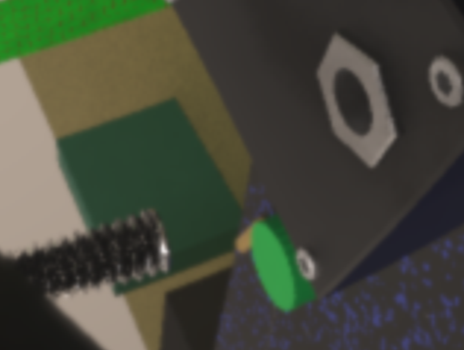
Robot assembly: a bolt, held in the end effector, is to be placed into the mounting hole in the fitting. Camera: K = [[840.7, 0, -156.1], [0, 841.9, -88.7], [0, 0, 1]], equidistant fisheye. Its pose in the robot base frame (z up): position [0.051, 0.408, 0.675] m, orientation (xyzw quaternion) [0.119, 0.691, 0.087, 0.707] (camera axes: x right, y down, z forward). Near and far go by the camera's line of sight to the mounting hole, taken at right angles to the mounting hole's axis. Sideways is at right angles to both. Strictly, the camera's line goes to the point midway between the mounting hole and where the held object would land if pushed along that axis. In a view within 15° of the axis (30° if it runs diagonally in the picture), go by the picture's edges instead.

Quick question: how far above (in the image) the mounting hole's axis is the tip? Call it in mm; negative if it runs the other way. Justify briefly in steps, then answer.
Tip at [161, 238], mounting hole at [352, 102]
Gap along the axis ≈ 25.6 mm
Pushed straight in, it lands at [347, 159]
Its miss has a component of 50.0 px toward the bottom of the picture
Scale that way ≈ 8.21 px/mm
Offset = 50.0 / 8.21 = 6.1 mm
Answer: -6.1
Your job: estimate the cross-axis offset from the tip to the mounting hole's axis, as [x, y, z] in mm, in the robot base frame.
[-3.8, -8.3, 0.0]
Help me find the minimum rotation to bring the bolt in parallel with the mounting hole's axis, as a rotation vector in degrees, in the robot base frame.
[-2, -4, 0]
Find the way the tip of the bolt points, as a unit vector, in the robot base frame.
[-0.07, 0.04, -1.00]
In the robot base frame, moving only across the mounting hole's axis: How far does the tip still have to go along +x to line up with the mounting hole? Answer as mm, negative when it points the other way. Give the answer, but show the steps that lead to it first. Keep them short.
Move toward the bottom of the picture ≈ -6.1 mm, along [-0.40, 0.92, 0.00]
Move to the far side ≈ -6.8 mm, along [0.92, 0.40, 0.00]
x: -6.1 × -0.4 + -6.8 × 0.92 = -3.8 mm
Answer: -3.8
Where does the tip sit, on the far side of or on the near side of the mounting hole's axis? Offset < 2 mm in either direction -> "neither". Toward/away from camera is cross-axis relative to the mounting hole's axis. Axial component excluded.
Far side
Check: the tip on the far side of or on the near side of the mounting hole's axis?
Far side
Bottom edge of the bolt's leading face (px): [169, 270]
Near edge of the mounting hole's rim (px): [367, 93]
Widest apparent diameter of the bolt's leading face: 64 px
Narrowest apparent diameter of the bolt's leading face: 12 px
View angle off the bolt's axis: 80°
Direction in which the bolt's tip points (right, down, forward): [0.96, -0.26, -0.09]
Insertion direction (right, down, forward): [0.96, -0.29, -0.02]
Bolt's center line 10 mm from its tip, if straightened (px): [80, 268]
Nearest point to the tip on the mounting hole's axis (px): [157, 183]
